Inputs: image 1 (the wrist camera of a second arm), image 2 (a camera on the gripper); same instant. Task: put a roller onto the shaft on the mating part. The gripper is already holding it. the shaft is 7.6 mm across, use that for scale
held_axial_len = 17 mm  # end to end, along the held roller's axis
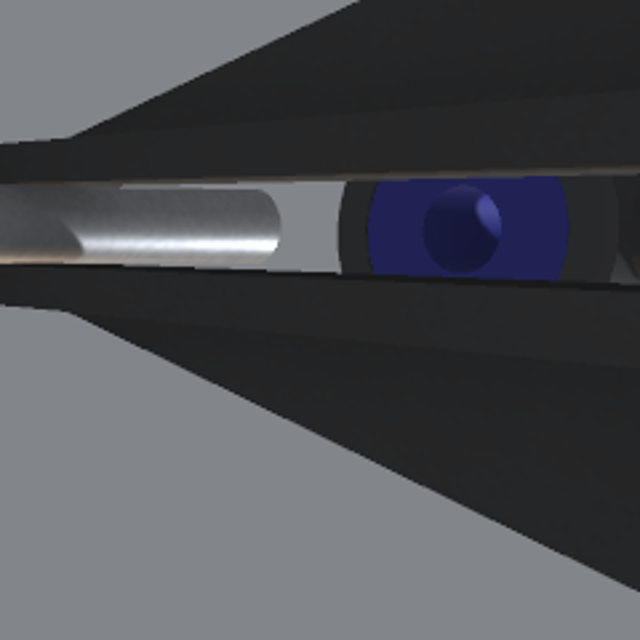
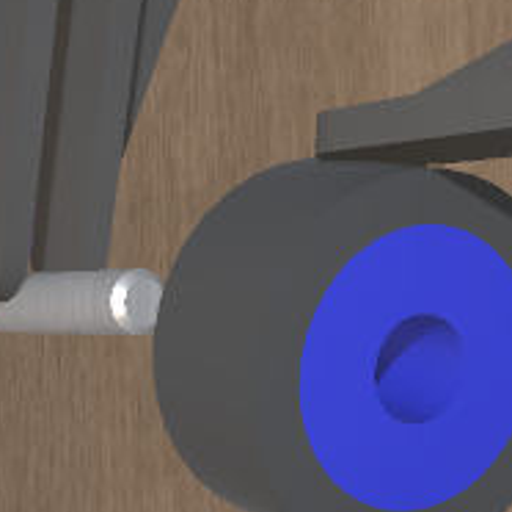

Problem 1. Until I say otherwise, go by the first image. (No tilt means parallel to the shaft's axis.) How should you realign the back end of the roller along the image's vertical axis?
Tilt it up

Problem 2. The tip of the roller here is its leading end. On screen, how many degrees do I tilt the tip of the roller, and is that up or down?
3°, down

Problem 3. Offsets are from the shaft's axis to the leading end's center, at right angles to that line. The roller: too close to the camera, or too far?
Too far

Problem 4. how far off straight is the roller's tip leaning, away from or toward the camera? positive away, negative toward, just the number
-8°

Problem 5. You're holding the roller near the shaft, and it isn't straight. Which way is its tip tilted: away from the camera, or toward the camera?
toward
